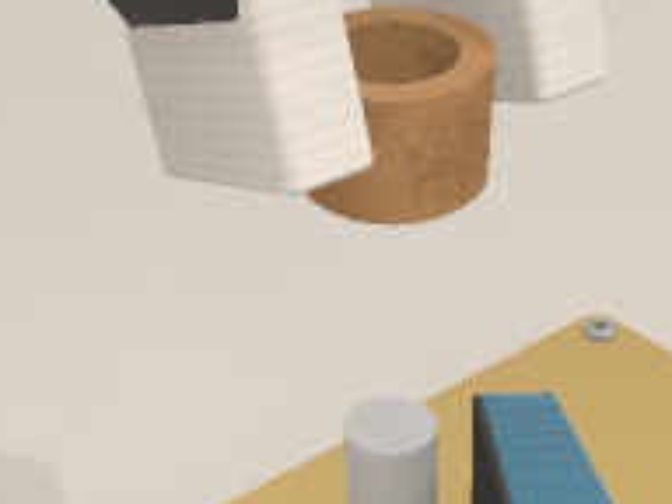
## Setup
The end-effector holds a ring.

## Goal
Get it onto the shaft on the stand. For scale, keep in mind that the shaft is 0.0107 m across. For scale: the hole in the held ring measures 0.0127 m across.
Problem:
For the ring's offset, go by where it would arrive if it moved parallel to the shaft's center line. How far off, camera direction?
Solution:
1.8 mm too far from the camera.

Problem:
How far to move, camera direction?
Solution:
1.8 mm toward the camera.

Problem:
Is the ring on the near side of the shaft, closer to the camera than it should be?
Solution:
No

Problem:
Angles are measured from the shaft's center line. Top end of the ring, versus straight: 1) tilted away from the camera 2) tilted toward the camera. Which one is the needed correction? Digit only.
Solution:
1

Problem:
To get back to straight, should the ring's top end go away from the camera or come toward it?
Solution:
Away

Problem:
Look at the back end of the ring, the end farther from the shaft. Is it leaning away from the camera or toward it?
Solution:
Toward it
